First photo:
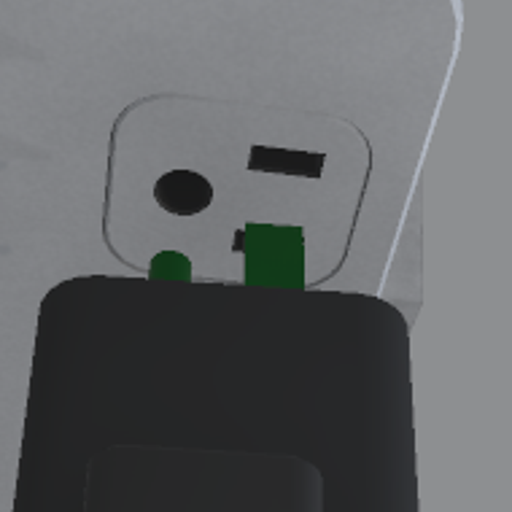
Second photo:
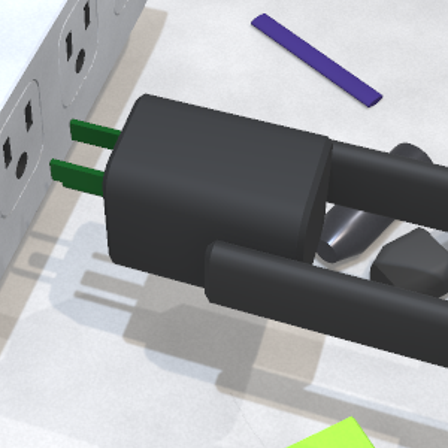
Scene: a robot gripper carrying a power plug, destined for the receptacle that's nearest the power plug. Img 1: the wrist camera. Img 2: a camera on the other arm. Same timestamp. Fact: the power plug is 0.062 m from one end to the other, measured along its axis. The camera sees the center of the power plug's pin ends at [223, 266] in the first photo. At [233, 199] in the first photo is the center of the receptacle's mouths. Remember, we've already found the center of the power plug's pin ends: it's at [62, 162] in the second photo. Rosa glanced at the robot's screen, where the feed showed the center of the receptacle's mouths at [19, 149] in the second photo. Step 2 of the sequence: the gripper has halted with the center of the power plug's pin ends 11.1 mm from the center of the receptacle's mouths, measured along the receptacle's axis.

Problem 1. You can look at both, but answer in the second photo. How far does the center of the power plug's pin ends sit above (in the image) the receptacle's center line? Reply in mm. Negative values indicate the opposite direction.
-0.5

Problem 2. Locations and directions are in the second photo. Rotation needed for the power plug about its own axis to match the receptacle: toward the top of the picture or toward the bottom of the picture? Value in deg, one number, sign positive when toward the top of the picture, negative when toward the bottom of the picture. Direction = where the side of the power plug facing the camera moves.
4

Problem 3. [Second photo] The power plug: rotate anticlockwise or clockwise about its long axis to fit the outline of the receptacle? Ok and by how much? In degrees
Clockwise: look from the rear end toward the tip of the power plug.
4 deg clockwise

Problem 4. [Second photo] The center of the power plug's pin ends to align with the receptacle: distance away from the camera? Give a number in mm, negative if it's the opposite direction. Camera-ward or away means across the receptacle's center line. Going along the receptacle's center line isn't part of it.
-0.7

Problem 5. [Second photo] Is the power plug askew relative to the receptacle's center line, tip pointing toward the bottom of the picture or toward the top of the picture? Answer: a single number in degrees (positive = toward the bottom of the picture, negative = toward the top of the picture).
0

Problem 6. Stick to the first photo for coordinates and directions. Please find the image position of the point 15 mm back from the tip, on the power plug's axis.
[219, 367]

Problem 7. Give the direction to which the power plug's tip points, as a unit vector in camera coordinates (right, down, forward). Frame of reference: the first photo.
[0.03, -0.84, 0.55]

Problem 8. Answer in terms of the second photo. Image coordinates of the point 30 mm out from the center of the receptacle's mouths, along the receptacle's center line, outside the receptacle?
[136, 178]

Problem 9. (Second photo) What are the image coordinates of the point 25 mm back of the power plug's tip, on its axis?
[161, 187]

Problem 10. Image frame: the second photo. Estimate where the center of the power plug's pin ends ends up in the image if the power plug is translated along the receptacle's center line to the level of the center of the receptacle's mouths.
[20, 151]

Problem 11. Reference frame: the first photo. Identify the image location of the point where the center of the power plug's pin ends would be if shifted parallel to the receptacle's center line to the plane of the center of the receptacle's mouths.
[225, 198]
